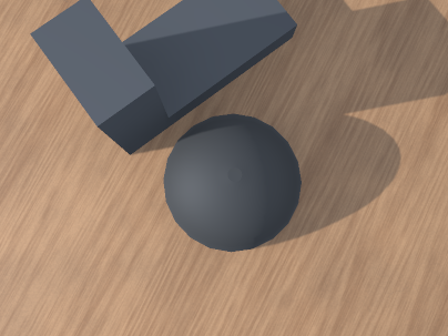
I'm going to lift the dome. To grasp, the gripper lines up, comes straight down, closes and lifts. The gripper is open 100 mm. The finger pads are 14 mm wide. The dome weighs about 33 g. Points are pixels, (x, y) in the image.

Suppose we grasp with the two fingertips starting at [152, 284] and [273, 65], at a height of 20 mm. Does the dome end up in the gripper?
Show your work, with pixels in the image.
Way in: clear.
The fingers overlap it by 10 mm from their tips.
They meet a corner or a slope.
That's too steep for friction to hold.
Answer: No.
